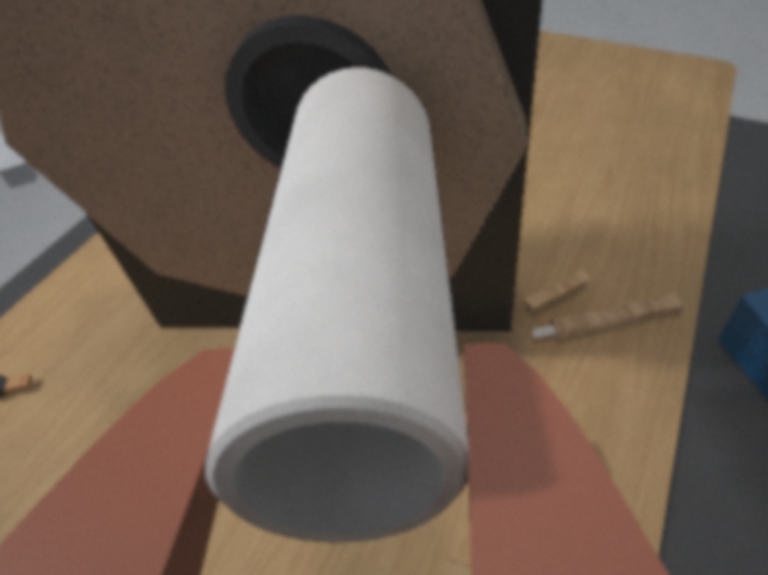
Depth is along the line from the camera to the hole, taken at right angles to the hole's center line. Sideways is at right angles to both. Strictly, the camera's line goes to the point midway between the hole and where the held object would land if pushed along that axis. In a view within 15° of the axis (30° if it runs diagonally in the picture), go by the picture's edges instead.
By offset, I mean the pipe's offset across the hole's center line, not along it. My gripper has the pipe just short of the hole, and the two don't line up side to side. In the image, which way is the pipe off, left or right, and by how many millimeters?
Right, 15.7 mm

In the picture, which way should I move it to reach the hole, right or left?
left

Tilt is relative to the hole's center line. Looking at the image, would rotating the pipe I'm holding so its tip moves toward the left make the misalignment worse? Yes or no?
Yes

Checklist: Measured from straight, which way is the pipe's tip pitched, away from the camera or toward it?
The tip is pitched 9° away from the camera.

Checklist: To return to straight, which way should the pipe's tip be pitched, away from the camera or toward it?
The tip should be pitched 9° toward the camera.

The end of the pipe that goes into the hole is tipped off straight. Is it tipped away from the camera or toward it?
away
